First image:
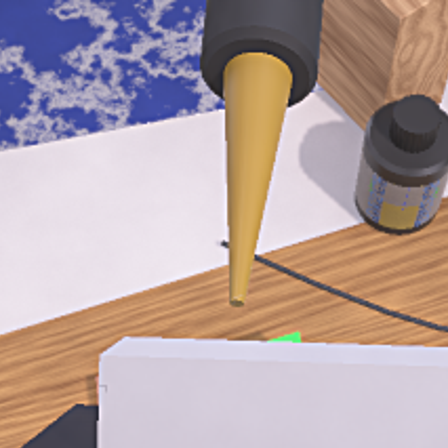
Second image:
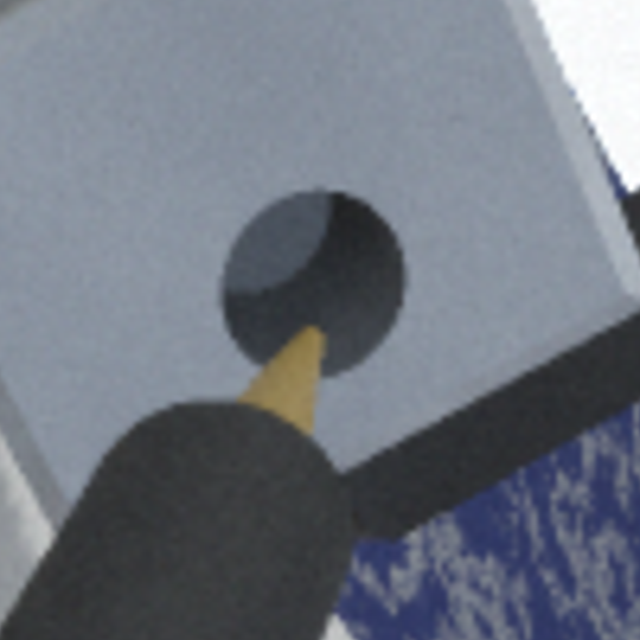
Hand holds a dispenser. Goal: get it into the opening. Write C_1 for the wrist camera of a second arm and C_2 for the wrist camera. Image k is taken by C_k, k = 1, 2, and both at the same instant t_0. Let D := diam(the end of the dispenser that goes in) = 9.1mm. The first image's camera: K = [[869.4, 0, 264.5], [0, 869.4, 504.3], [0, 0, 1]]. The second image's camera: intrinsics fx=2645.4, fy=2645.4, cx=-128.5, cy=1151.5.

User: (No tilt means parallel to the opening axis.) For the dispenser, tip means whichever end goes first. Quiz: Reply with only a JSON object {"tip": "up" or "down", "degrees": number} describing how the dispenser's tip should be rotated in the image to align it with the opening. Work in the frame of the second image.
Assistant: {"tip": "down", "degrees": 7}
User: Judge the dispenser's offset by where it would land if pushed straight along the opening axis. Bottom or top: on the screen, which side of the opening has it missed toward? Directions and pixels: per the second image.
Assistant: bottom
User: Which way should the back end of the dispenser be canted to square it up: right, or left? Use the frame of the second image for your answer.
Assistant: It should be canted right.
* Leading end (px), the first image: (236, 303)
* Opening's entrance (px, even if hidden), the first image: (246, 356)
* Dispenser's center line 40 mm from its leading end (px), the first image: (262, 31)
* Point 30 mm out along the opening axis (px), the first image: (254, 101)
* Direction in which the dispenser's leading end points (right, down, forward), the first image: [-0.08, 0.97, -0.23]
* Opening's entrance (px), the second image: (313, 287)
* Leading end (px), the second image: (310, 341)
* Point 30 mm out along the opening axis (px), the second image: (391, 384)
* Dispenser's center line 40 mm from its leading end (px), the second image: (196, 576)
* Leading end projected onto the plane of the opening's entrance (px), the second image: (295, 321)
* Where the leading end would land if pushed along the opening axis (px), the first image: (235, 357)
